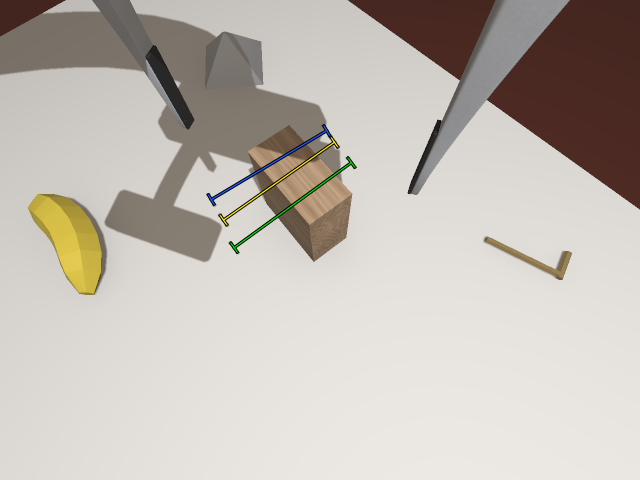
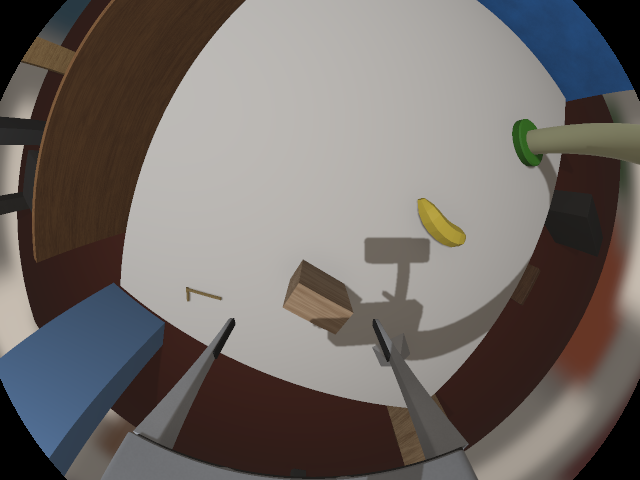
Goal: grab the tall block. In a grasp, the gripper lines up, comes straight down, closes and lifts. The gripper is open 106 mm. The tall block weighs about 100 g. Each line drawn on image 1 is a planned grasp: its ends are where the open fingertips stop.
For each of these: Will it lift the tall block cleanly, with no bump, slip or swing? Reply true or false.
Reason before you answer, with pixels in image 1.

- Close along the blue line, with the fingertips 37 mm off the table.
Open fingertips: [211, 199] and [326, 130]
Way in: clear.
Between the pads: nothing. They close 3 mm to the side of it.
Answer: false
